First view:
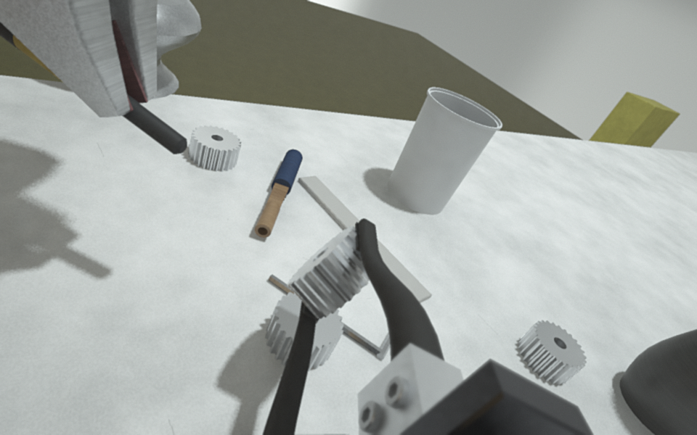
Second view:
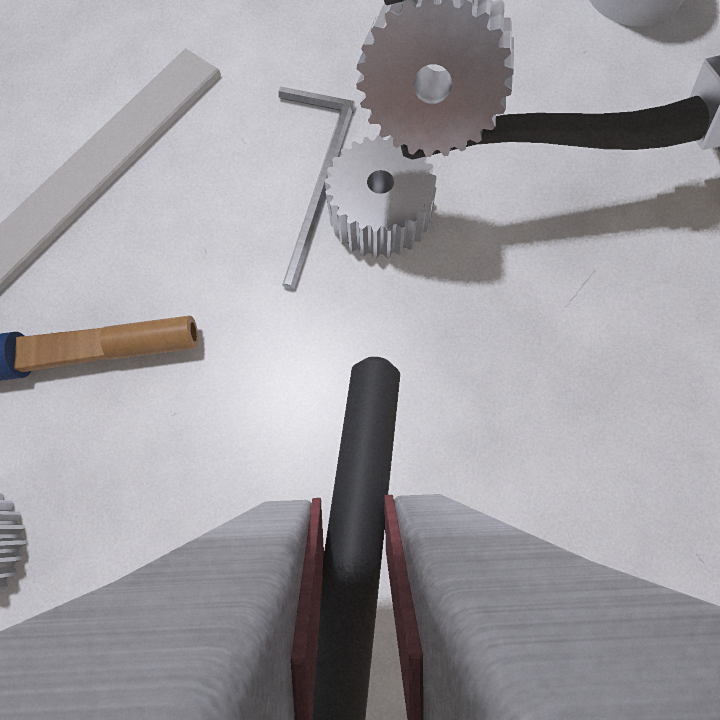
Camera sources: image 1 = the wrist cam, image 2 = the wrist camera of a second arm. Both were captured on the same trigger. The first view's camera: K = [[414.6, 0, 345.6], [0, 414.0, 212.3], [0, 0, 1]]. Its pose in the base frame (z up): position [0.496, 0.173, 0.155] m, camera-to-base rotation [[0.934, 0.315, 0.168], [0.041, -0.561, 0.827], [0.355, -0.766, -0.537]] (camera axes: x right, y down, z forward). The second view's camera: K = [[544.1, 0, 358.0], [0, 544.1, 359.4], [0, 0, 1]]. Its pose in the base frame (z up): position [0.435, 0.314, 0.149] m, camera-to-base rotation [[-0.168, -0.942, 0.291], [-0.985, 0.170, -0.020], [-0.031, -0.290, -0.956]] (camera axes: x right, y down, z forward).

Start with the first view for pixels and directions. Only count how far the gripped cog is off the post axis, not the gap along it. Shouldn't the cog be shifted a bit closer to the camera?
No
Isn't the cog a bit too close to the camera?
Yes
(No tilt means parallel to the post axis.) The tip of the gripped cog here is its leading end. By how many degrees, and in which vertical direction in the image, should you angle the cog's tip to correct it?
11° down
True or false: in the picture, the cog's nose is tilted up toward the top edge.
True
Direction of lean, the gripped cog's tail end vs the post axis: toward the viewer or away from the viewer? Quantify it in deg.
away, 5°
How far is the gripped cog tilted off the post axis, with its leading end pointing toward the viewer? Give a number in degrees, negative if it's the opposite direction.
5
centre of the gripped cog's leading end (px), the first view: (320, 254)
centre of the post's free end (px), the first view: (183, 149)
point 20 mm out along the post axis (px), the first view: (226, 181)
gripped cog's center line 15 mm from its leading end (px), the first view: (347, 285)
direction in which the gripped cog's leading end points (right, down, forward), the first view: [-0.66, -0.75, -0.09]
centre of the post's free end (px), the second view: (376, 363)
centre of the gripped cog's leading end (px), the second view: (432, 84)
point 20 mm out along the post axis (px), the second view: (389, 260)
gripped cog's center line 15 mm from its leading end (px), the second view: (439, 54)
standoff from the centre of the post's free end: 64 mm
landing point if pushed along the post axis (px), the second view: (405, 358)
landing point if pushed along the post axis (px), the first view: (177, 147)
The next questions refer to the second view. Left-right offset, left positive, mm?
-4 mm
